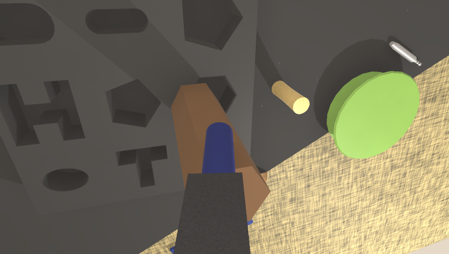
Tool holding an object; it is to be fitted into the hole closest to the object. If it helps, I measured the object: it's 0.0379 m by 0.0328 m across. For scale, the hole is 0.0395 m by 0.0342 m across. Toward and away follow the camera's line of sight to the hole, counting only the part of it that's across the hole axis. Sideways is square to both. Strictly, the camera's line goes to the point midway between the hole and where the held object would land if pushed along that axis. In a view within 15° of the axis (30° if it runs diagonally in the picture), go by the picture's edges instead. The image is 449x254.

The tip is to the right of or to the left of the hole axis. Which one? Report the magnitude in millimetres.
Left, 15.3 mm

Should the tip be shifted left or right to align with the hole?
Right

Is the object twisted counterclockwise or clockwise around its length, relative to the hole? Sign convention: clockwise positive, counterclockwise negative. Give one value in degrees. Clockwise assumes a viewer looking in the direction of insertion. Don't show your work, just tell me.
-1

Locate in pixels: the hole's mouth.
(212, 97)

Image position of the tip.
(195, 103)

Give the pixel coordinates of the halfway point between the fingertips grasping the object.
(221, 170)

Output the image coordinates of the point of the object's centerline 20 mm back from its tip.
(199, 114)

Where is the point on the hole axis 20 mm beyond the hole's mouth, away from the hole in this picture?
(218, 106)

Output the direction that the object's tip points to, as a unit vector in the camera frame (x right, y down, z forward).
[-0.24, -0.46, 0.85]

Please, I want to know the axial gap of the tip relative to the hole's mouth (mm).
7.5 mm

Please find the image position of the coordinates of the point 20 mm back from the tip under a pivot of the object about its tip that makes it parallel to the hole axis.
(199, 114)
